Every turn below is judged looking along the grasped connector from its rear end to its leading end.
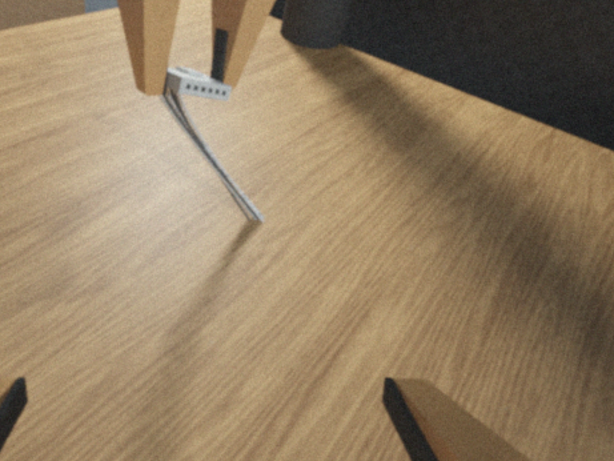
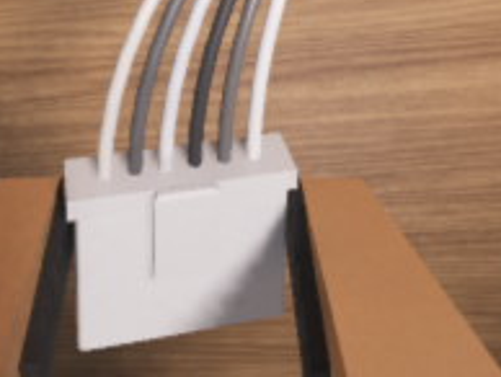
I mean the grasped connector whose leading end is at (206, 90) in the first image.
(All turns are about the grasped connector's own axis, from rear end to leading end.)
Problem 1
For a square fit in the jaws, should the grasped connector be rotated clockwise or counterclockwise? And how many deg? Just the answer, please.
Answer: clockwise, 11.7 deg
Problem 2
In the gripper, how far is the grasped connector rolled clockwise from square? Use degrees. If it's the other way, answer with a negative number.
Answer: -11.7
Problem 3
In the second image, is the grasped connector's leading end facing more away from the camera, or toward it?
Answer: away
